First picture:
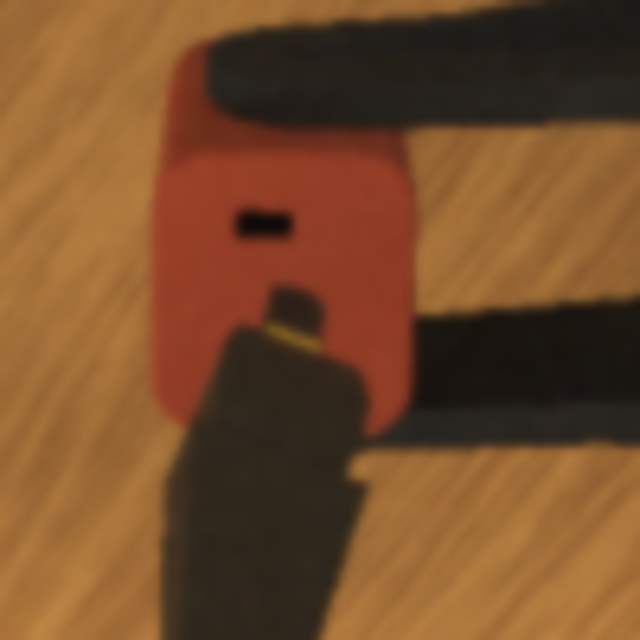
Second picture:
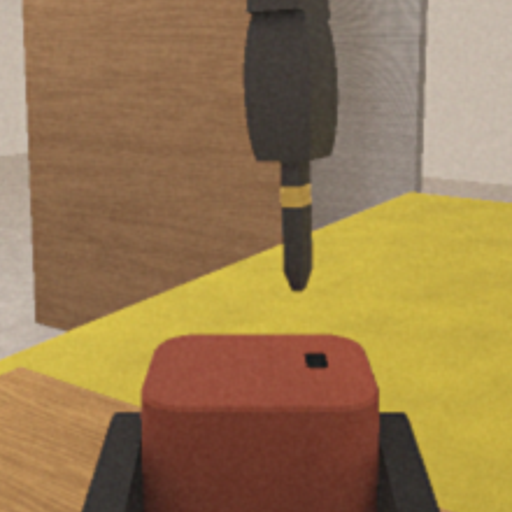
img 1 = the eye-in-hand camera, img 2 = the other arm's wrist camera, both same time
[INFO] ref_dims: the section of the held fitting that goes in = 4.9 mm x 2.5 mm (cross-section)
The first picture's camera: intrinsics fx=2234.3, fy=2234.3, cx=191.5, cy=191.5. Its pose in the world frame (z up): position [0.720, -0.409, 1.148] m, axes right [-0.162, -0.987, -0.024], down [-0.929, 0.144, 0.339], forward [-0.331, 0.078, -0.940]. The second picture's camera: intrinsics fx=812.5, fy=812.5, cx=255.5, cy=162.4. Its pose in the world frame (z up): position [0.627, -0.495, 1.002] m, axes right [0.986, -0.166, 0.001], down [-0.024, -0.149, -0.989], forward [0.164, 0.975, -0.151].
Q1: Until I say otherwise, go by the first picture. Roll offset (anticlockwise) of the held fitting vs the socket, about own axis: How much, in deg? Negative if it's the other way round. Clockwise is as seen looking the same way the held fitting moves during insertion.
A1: -20
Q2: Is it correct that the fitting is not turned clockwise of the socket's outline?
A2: No
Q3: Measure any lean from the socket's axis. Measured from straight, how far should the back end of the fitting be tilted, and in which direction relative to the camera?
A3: 2°, toward the camera
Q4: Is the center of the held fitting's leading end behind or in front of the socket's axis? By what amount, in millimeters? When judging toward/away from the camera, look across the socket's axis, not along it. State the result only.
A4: Behind, 2.5 mm
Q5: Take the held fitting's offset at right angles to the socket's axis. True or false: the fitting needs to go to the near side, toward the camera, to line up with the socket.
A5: True
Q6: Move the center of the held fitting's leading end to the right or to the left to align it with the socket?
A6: Left
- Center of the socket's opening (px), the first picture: (263, 224)
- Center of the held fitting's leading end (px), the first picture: (298, 294)
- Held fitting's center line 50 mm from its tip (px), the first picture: (244, 615)
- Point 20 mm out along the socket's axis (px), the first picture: (263, 312)
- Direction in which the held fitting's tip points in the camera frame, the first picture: [0.11, -0.37, 0.92]
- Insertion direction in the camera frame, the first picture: [0.03, -0.34, 0.94]
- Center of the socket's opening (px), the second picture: (316, 360)
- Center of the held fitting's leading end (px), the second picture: (299, 289)
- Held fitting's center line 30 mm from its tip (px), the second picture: (291, 40)
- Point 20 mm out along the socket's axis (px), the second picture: (317, 205)
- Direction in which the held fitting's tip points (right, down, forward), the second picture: [0.03, 1.00, 0.06]
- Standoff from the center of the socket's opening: 10.2 mm
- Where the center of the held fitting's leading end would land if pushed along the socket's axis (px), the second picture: (298, 369)
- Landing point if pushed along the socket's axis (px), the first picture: (296, 250)
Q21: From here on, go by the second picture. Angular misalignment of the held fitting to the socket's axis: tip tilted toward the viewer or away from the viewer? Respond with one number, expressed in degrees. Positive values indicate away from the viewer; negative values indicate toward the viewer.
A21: -4
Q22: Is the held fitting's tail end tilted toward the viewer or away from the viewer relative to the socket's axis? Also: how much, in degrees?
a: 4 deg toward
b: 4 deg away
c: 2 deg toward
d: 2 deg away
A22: b
